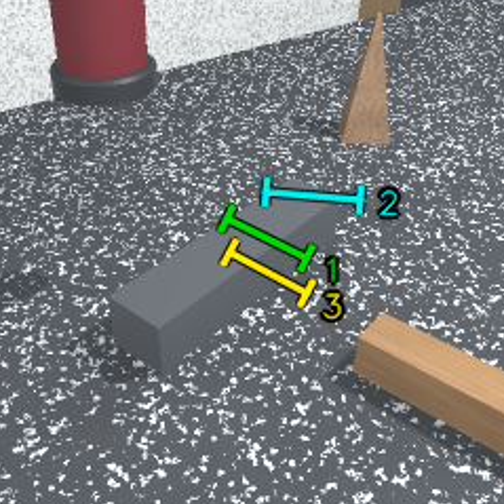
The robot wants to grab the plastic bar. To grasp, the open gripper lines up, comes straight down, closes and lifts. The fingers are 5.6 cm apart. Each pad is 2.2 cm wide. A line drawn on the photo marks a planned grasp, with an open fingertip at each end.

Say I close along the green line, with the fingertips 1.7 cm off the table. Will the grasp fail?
No.
